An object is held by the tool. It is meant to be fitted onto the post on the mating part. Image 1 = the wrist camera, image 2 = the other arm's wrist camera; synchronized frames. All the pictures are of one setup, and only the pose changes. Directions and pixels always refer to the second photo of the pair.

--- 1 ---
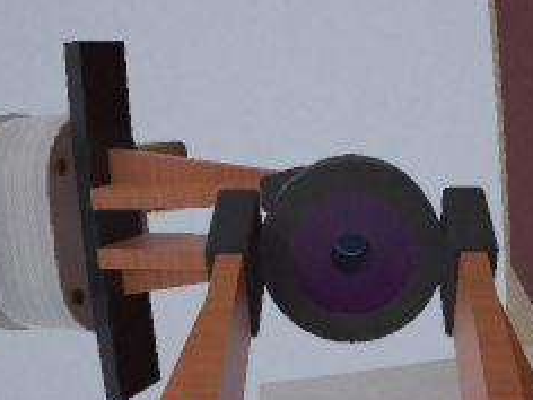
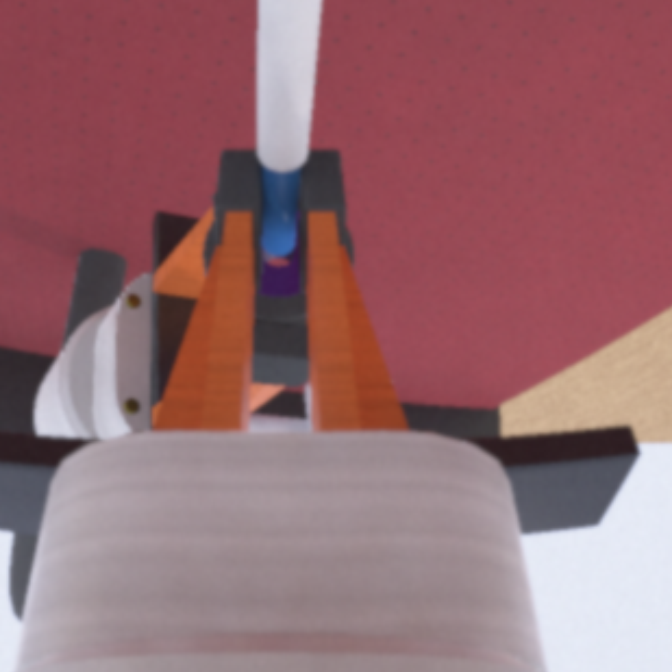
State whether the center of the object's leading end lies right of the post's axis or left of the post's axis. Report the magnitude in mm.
0.3 mm right
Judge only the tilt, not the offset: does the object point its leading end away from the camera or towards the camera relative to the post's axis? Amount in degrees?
0°
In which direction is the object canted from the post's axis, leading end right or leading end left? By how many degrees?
0°
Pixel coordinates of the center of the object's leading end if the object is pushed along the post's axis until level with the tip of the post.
(279, 242)

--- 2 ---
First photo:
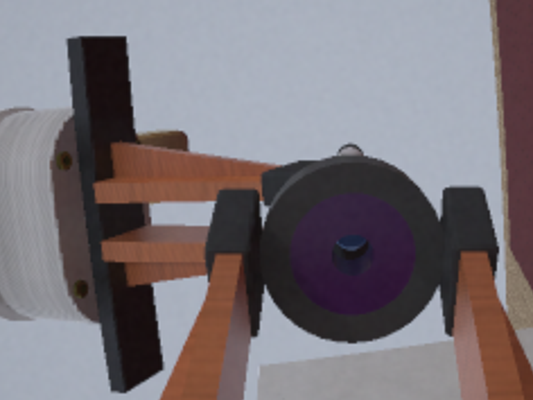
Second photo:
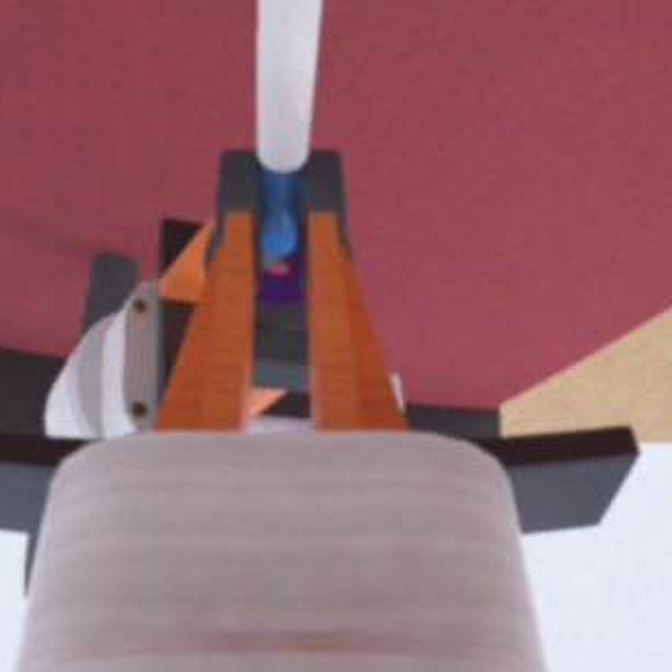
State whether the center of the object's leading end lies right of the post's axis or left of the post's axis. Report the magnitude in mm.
0.2 mm right
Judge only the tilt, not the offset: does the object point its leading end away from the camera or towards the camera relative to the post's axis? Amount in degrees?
3° towards
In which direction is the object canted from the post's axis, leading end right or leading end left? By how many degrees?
0°
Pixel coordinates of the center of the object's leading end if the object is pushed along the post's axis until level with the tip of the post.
(279, 242)

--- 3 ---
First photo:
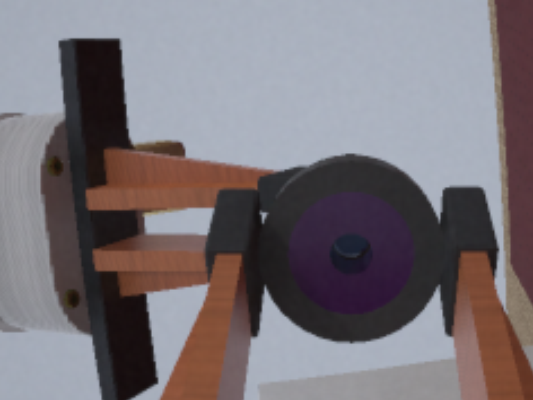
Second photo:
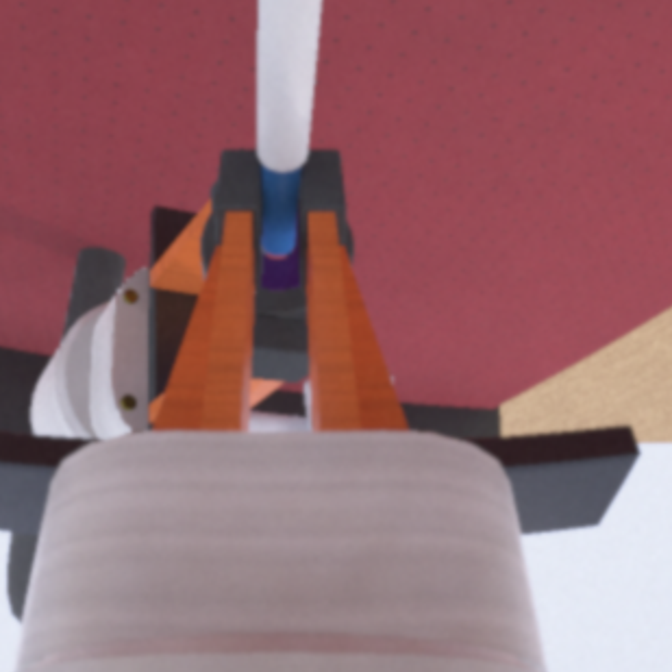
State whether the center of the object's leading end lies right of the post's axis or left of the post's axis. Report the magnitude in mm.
0.2 mm left
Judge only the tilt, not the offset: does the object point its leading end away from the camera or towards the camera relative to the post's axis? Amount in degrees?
0°
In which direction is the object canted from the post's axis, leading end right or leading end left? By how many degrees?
0°
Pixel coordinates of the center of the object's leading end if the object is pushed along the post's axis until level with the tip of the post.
(277, 241)

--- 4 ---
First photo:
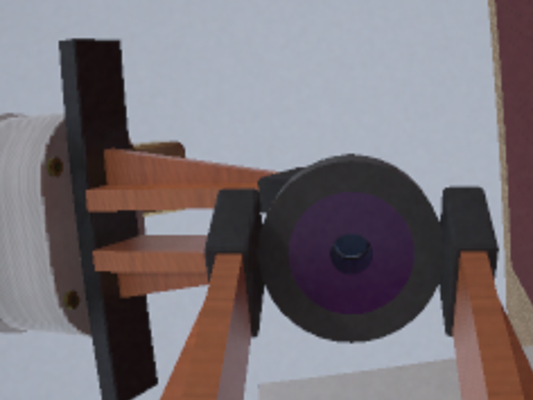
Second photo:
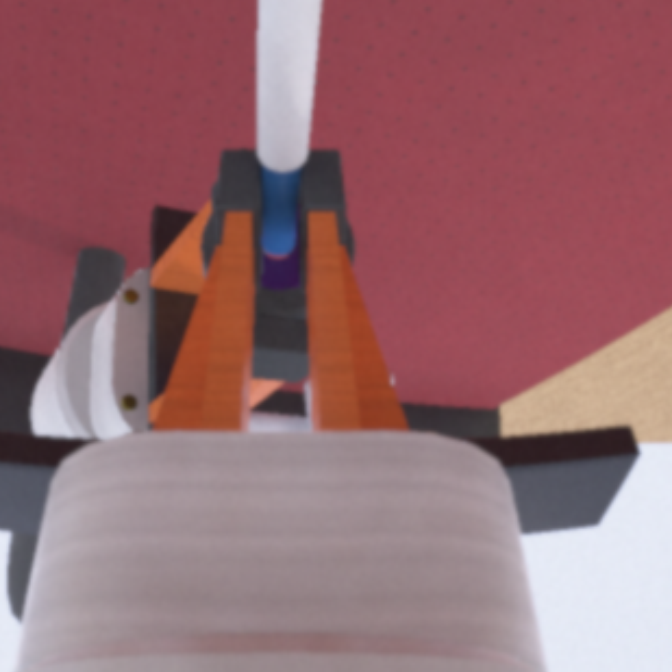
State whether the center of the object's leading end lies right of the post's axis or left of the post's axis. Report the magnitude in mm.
0.0 mm
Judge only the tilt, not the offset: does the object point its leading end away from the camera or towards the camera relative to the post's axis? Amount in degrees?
0°
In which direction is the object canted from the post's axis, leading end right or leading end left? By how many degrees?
0°
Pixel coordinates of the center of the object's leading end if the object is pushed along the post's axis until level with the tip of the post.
(278, 242)

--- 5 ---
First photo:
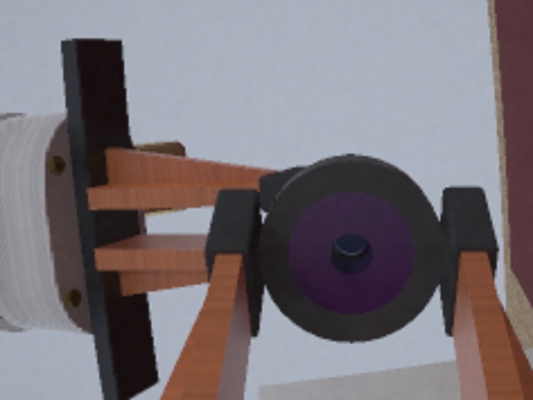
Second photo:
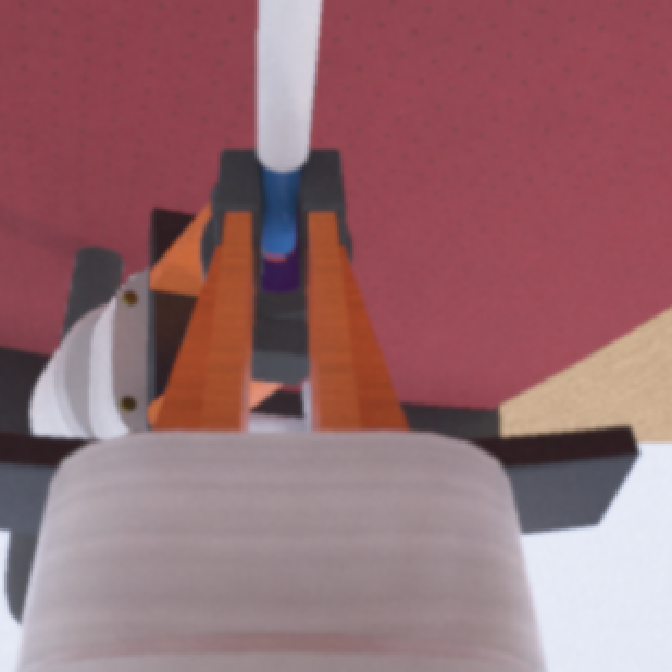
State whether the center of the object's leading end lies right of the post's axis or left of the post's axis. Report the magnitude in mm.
0.3 mm left
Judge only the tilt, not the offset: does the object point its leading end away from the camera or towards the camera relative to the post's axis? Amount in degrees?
0°
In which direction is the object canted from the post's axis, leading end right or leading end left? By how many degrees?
0°
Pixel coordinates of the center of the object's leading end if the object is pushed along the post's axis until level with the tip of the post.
(277, 242)

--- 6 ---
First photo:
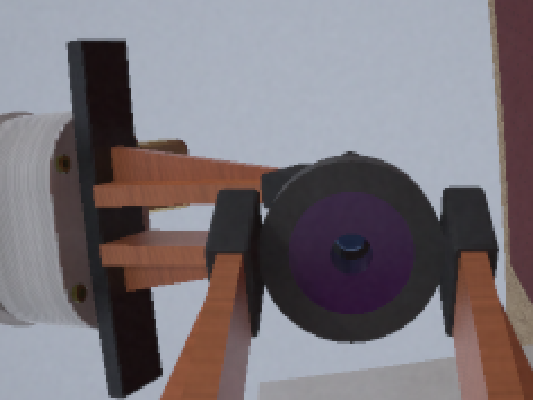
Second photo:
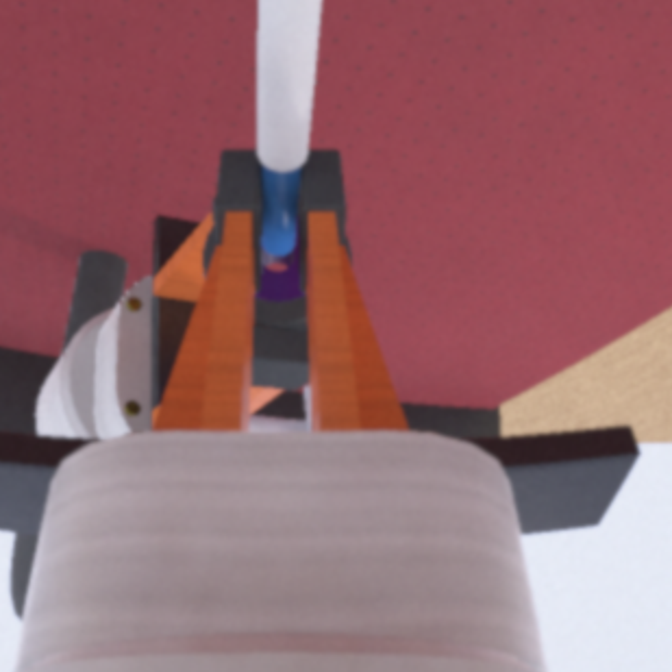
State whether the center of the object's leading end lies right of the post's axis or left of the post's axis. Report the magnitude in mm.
0.0 mm
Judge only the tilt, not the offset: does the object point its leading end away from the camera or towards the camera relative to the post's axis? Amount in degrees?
0°
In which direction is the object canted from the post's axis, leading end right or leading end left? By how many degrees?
0°
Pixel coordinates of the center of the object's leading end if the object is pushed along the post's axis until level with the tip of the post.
(278, 242)
